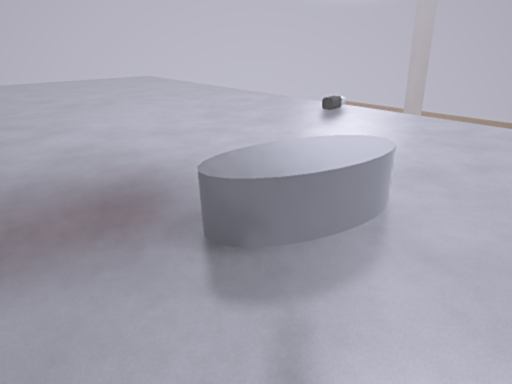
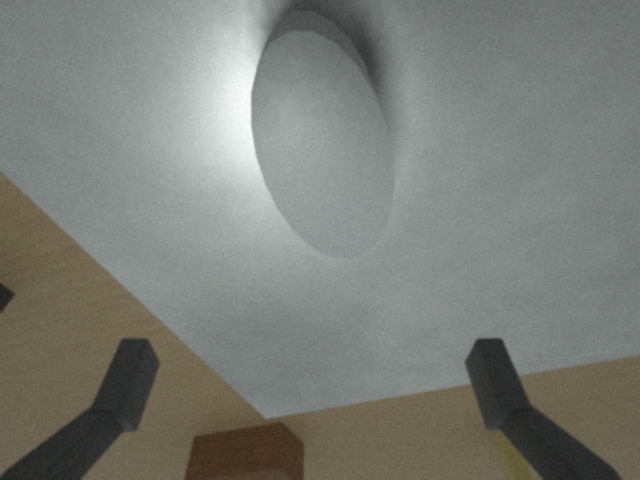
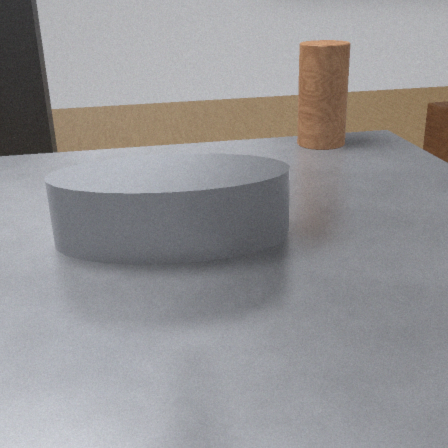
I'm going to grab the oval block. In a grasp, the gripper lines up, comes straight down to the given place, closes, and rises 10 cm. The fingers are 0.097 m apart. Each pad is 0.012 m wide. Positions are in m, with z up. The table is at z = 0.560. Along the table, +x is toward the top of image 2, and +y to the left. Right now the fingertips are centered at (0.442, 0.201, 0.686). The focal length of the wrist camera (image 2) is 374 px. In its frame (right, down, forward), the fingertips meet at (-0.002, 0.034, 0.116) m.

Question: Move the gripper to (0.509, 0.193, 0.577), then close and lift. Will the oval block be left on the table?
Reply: Yes.

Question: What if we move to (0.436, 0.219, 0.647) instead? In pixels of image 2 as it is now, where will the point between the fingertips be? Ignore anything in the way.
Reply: (269, 274)

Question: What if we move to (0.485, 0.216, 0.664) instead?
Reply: (256, 199)
